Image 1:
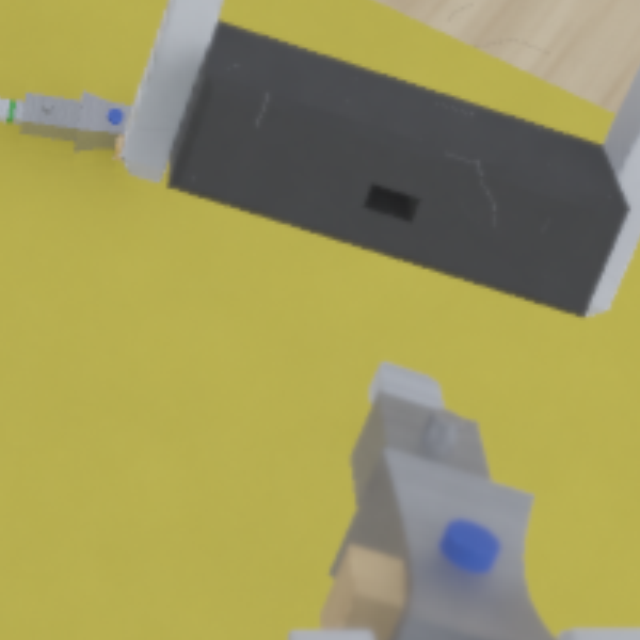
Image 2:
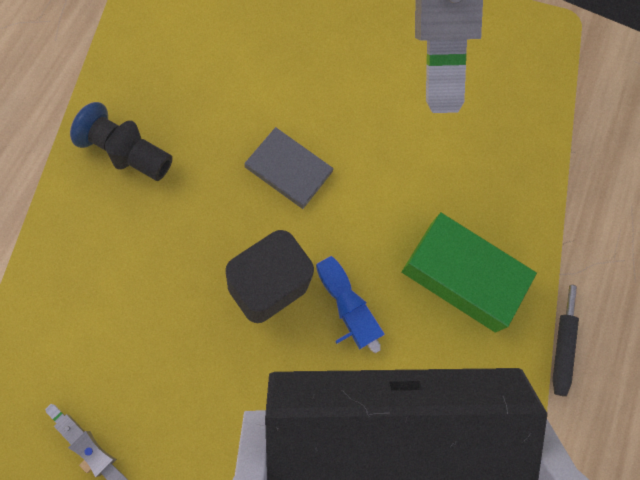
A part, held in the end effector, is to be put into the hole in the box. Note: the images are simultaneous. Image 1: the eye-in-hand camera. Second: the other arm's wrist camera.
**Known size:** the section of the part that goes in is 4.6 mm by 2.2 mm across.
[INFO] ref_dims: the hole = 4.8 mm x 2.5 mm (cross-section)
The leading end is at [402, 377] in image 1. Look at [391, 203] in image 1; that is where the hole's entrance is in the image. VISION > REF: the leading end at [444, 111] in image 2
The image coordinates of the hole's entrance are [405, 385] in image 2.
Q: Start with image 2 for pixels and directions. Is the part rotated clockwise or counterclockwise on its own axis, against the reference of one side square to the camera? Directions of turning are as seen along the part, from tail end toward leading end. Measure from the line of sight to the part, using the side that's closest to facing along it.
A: counterclockwise
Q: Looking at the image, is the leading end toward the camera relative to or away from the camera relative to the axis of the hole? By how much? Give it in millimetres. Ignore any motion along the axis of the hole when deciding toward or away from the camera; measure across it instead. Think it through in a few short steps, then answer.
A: Image 2: leading end at [444, 111], hole at [405, 385]
Image 1: leading end at [402, 377], hole at [391, 203]
Let g be the gap along the axis, d the offset away from image 2's camera, and s the offset to the right in image 2
s ≈ 3.3 mm
In image 2 it looks 34.9 mm out along the axis: 0.84 g + 0.55 d - 0.01 s = 34.9
In image 1 it looks -1.1 mm across the axis (right is positive): -0.63 d - 0.78 s = -1.1
Solving: g = 43.1 mm, d = -2.3 mm
Answer: toward, 2.3 mm
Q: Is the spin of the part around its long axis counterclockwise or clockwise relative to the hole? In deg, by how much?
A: clockwise, 2°
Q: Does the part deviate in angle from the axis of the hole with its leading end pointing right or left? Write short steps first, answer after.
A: Leading end at [444, 111]
10 mm back along its center line: [447, 31]
If it were straight, that would be at [449, 31]
The difference has a component of 2.4 px left
At about 8.17 px/mm, that's 2.4 / 8.17 = 0.3 mm
Its tail end leans asin(0.3 / 10) = 2° that way, so its leading end points right
Answer: right
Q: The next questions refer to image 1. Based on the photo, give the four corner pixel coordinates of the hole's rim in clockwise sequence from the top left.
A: [372, 183], [420, 199], [411, 222], [363, 207]
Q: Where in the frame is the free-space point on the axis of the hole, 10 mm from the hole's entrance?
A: [398, 245]
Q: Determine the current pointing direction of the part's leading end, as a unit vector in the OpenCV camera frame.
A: [-0.04, -0.32, 0.95]
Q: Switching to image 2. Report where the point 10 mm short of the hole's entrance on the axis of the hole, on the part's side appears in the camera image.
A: [408, 328]
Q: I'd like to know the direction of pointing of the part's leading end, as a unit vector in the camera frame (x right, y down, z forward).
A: [0.03, 0.94, 0.34]
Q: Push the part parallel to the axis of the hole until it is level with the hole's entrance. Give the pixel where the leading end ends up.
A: [426, 396]
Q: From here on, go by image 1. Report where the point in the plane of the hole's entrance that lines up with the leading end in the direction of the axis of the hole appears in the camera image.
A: [374, 167]
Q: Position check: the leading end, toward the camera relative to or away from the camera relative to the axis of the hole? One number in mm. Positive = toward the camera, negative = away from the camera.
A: +3.8
